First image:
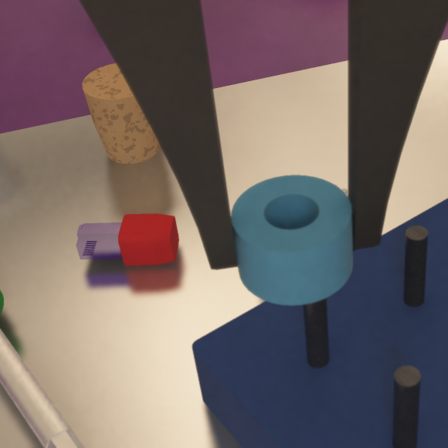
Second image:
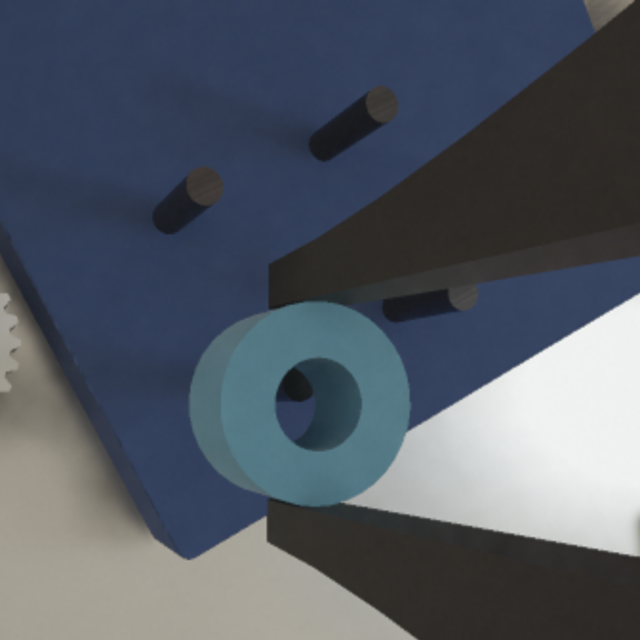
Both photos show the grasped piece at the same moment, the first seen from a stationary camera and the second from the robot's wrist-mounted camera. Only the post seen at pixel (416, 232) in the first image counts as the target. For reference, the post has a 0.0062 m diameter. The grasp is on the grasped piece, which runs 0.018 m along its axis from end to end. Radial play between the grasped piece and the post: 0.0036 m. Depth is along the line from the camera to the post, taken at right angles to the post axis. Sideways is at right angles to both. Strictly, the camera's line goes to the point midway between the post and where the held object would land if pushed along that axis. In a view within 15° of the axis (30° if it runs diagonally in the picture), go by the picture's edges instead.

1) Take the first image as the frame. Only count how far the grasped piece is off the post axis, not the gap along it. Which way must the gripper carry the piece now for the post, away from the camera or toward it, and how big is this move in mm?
Away from the camera, 17 mm.

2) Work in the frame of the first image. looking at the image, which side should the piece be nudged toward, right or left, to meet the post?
right

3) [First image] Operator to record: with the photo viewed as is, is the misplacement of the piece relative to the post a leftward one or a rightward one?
Leftward

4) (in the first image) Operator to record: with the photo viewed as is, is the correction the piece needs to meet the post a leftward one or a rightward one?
Rightward
